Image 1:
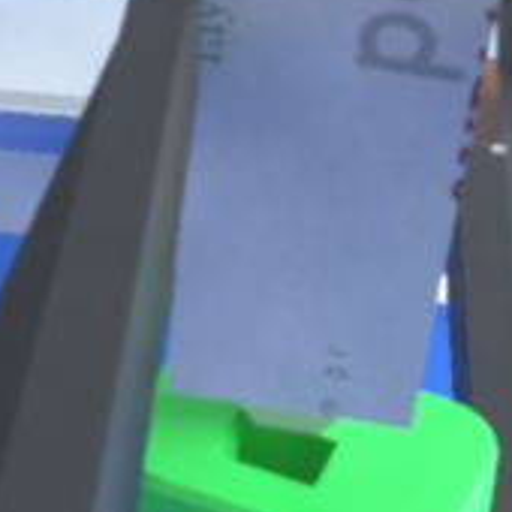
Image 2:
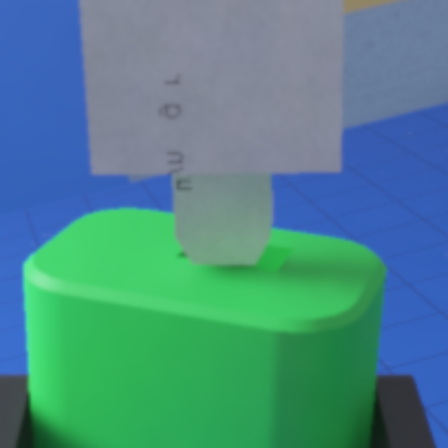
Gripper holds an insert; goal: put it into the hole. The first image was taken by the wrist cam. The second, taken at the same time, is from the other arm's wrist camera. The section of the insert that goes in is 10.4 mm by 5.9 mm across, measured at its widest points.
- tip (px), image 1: (291, 415)
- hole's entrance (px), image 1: (276, 447)
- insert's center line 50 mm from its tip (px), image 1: (344, 49)
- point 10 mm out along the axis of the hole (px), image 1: (281, 377)
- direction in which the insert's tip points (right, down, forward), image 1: [-0.13, 0.83, 0.54]
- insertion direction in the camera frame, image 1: [-0.08, 0.88, 0.48]
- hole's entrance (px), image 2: (235, 252)
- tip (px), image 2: (225, 258)
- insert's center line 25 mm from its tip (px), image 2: (219, 27)
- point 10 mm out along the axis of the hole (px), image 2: (238, 168)
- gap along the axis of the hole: 1 mm
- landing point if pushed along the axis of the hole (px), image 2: (224, 266)
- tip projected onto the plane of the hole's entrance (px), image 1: (290, 421)
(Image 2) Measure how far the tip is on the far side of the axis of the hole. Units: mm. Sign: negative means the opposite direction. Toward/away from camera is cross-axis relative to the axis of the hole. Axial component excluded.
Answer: -4
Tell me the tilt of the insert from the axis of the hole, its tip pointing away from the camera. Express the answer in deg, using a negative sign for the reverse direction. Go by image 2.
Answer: -4
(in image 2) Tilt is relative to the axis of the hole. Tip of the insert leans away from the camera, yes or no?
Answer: No
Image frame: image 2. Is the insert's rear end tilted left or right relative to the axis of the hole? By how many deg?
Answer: left, 3°
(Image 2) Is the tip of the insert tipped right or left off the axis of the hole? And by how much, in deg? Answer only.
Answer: right, 3°
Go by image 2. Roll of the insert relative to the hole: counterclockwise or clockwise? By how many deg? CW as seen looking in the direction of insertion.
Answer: counterclockwise, 15°
